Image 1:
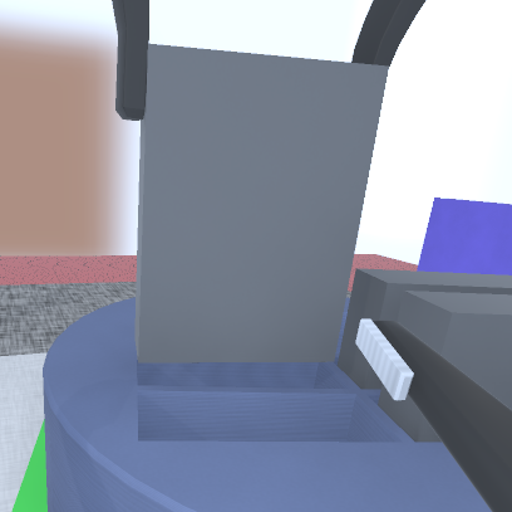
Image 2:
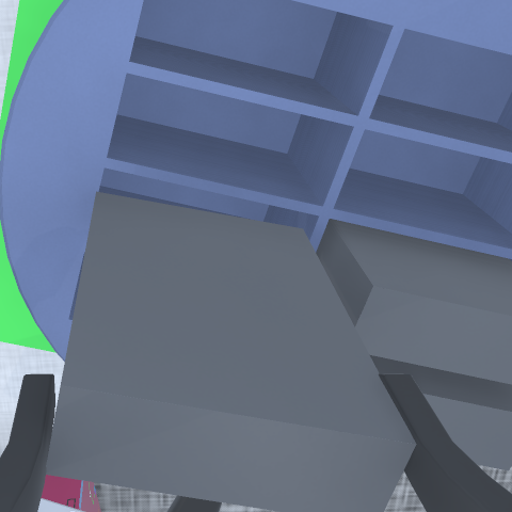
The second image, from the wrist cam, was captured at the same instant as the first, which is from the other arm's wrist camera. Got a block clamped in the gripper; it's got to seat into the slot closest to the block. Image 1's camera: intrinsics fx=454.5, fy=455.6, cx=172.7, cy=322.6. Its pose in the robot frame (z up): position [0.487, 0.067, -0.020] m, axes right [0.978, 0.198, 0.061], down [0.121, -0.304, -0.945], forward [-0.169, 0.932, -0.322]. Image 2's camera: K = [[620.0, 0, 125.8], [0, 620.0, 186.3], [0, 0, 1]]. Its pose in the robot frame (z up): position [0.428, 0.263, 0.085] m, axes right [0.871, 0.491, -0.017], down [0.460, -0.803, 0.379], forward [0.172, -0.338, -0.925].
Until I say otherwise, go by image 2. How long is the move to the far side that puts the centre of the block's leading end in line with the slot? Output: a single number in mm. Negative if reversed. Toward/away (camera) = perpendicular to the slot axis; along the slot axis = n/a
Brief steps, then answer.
Image 2: leading end at (192, 240), slot at (201, 229)
Image 1: leading end at (230, 349), slot at (237, 369)
Let g be the gap along the axis, d the offset away from image 2's camera, and s the offset to the right in image 2
s ≈ -3.1 mm
In image 2 it looks 2.6 mm out along the axis: 0.45 g + 0.89 d + 0.02 s = 2.6
In image 1 it looks 5.9 mm out along the axis: 0.92 g - 0.31 d + 0.26 s = 5.9
Solving: g = 7.1 mm, d = -0.6 mm
Final answer: +0.6
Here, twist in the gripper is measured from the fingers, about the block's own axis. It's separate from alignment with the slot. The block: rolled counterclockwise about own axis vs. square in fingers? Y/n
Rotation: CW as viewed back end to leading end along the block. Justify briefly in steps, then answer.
Across its leading end, its midline runs from (90, 222) to (293, 258)
Square in the fingers, that would run from (89, 239) to (296, 242)
So it's rolled about 10° clockwise
Final answer: no
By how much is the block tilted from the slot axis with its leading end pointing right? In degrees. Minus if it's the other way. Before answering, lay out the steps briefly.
Leading end at (192, 240)
50 mm back along its center line: (209, 351)
If it were straight, that would be at (212, 350)
The difference has a component of 2.7 px left
At about 4.78 px/mm, that's 2.7 / 4.78 = 0.6 mm
Its back end leans asin(0.6 / 50) = 1° that way, so its leading end points right
Final answer: +1
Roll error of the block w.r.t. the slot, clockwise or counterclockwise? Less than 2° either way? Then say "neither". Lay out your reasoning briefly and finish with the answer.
Across its leading end, its midline runs from (90, 222) to (293, 258)
Matched to the slot, that would run from (91, 218) to (291, 262)
So it's rolled about 3° counterclockwise
Final answer: counterclockwise
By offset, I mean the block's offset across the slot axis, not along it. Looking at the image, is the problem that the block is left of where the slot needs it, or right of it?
It's left of it.
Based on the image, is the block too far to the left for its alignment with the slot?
Yes
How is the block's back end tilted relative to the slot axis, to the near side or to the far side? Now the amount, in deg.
0°
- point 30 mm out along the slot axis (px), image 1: (248, 277)
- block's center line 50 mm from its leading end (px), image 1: (248, 181)
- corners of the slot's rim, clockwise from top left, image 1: (136, 352), (319, 356), (351, 389), (137, 385)
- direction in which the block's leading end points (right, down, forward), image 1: [-0.05, 0.94, 0.33]
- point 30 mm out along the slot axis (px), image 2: (212, 282)
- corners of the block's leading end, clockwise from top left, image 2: (96, 191), (303, 228), (283, 287), (85, 252)
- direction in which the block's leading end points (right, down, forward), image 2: [0.03, -0.39, 0.92]
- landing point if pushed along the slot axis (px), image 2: (190, 229)
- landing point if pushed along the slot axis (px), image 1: (228, 370)
